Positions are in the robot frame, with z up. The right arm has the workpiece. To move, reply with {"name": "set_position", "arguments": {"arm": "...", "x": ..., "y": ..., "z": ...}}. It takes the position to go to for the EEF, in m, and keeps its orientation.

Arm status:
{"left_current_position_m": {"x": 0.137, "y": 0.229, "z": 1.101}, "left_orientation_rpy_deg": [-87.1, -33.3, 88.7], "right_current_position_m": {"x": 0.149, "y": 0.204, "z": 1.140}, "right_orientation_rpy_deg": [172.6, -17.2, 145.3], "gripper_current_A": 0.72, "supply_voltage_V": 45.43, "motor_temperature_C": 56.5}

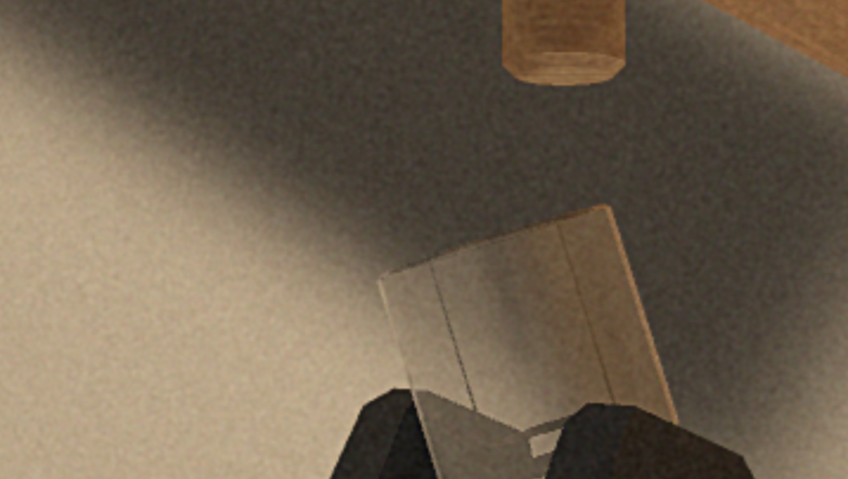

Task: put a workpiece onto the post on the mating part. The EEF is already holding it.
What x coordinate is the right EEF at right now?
0.149
